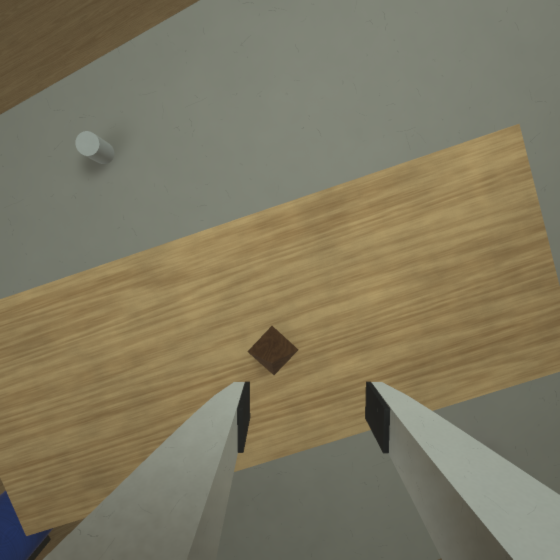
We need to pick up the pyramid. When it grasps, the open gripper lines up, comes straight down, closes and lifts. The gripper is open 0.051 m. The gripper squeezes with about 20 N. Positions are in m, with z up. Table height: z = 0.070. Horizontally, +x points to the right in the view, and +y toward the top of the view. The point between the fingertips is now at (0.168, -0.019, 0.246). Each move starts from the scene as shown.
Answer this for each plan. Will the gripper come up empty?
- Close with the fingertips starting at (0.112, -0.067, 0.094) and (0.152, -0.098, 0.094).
Yes
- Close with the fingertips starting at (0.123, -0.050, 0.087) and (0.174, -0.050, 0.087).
Yes
